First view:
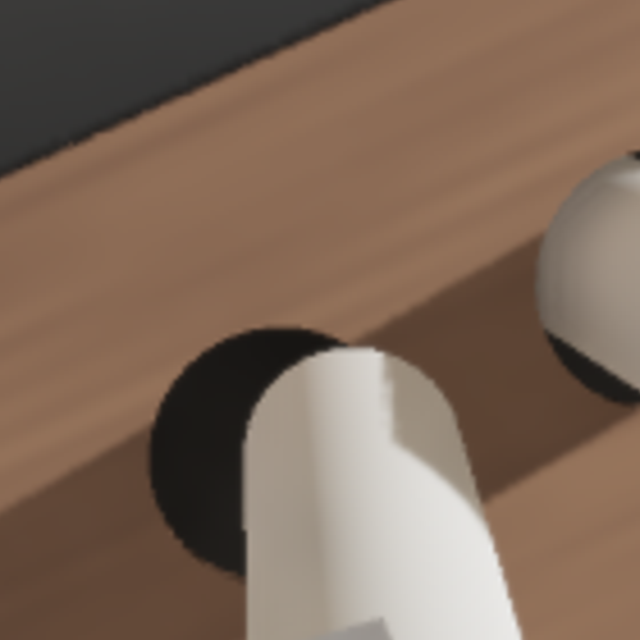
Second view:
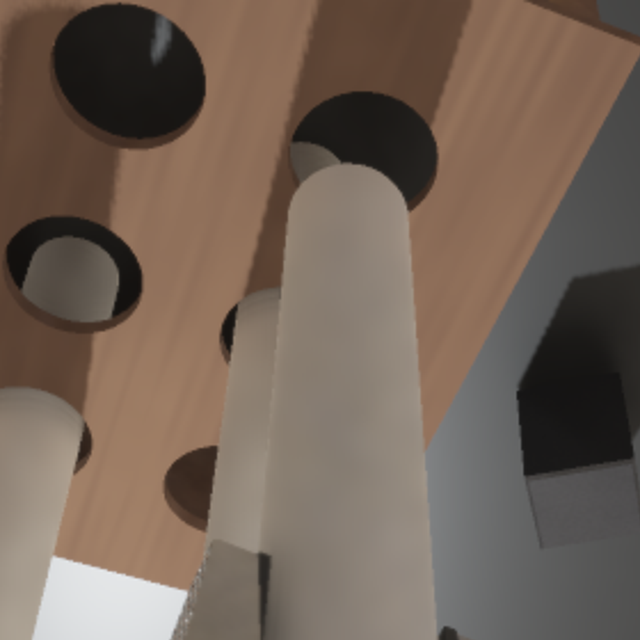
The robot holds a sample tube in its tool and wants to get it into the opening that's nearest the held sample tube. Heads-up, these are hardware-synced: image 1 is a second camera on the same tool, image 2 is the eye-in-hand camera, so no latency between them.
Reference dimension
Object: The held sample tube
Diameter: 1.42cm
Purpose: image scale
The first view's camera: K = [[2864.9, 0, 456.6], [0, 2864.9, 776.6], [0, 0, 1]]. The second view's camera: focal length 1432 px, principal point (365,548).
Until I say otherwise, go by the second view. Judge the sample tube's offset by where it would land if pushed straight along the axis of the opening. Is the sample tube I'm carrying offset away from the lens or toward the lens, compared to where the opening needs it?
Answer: It's offset away from the lens.
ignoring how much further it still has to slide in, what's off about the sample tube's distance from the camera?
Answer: it's too far
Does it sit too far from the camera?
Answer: Yes.
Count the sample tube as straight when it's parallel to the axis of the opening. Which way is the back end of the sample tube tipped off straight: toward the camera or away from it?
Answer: The back end is tipped toward the camera.
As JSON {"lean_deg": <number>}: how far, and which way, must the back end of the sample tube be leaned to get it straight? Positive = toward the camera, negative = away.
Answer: {"lean_deg": -8}
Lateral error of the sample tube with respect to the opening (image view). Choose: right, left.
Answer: Left
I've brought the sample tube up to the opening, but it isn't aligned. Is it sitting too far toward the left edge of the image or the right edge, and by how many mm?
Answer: The left edge, 1.5 mm
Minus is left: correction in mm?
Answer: 1.5 mm
